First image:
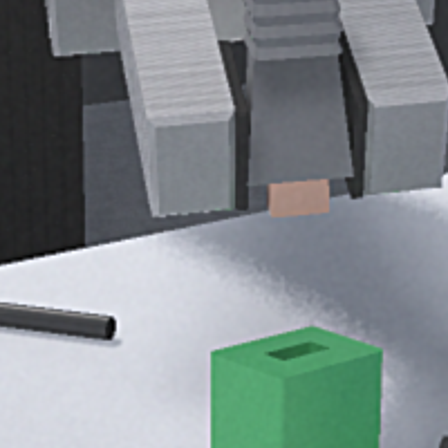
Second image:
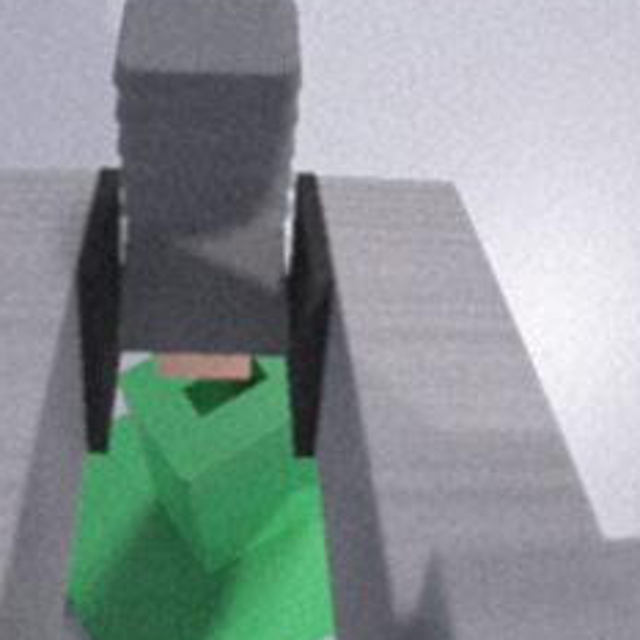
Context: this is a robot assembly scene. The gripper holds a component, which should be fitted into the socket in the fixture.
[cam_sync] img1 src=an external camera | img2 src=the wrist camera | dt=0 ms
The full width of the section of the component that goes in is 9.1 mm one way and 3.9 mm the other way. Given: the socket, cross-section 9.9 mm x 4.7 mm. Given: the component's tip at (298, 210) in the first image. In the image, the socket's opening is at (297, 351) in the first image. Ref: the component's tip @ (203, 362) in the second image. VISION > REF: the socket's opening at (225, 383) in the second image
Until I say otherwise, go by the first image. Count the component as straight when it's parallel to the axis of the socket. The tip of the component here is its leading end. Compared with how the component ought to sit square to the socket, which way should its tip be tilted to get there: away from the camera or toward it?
Toward it
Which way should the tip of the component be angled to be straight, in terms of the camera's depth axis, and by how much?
Toward the camera, 9°
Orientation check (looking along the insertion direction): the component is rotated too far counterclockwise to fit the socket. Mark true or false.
False
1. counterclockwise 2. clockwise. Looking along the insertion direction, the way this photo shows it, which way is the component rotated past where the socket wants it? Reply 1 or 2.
2
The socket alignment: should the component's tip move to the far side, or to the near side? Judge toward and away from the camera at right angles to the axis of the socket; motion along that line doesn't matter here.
Near side
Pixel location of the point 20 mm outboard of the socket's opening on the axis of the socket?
(299, 224)
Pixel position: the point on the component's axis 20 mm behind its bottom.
(293, 87)
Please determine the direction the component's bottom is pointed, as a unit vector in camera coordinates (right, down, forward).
[0.01, 0.89, 0.45]
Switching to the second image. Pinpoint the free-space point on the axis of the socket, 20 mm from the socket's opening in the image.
(215, 301)
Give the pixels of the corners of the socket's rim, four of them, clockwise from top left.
(181, 389), (249, 349), (269, 378), (200, 418)
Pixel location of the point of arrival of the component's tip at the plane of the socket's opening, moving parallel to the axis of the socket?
(215, 439)
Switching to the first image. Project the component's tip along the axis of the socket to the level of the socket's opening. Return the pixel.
(296, 336)
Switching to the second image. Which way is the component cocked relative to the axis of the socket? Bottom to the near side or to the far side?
Near side
